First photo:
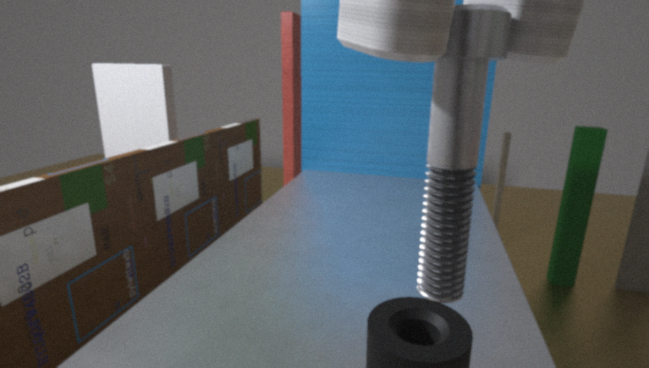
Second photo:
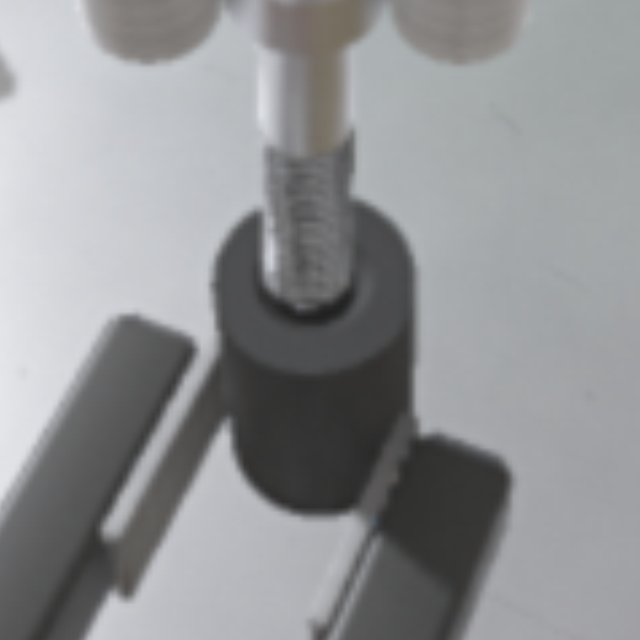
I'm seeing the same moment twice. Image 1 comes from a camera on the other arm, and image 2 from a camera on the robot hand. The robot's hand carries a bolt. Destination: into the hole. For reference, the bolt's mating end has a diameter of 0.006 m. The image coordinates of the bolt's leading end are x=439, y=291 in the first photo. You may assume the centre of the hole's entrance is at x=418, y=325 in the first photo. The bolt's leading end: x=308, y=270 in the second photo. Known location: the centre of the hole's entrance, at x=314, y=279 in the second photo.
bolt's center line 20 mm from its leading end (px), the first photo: x=453, y=139
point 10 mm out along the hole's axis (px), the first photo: x=423, y=263
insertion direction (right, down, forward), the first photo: [0.00, 0.96, 0.28]
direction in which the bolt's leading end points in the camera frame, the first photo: [-0.01, 0.97, 0.25]
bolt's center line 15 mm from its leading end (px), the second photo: x=307, y=137
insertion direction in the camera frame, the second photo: [0.00, 0.67, 0.74]
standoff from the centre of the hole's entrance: 7.8 mm
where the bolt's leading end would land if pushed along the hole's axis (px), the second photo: x=311, y=328
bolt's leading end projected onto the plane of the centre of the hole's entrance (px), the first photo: x=435, y=342

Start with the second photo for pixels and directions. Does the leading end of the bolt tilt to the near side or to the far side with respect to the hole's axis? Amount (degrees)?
1° to the near side

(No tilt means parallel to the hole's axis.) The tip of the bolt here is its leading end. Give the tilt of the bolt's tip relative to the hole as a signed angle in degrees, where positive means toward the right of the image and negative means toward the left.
-2°

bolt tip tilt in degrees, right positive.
-2

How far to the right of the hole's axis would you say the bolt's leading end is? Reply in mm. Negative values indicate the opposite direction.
-0.4

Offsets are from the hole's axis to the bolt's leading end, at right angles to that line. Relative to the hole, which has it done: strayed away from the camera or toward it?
toward

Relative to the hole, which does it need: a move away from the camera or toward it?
away
